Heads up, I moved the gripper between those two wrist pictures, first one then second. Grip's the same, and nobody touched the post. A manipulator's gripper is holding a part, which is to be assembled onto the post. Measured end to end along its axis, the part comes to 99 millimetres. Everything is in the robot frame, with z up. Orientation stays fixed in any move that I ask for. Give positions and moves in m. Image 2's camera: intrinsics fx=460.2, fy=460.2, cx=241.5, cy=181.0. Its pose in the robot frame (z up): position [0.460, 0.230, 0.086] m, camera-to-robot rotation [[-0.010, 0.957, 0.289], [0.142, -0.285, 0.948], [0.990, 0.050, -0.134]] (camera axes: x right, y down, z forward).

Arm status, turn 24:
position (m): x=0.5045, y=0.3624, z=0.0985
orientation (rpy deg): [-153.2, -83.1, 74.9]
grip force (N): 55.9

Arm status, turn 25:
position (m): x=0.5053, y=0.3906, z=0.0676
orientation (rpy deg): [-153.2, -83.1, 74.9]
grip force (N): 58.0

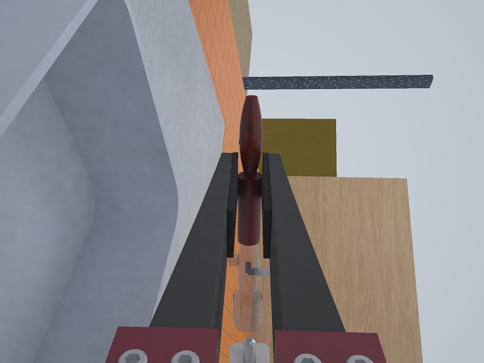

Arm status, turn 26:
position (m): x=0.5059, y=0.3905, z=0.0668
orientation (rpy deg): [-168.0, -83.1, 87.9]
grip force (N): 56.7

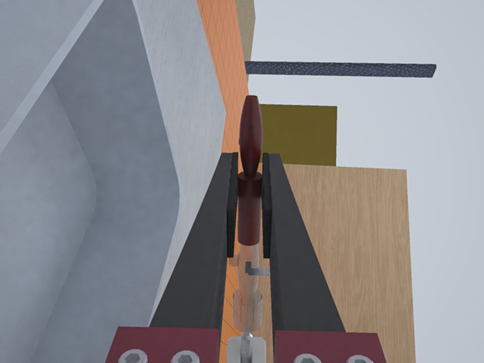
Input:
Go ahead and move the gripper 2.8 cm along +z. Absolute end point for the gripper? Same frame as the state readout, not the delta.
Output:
x=0.5059, y=0.3905, z=0.0948
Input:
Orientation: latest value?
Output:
[-168.0, -83.1, 87.9]
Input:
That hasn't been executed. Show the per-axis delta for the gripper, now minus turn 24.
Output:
x=0.0014, y=0.0281, z=-0.0317
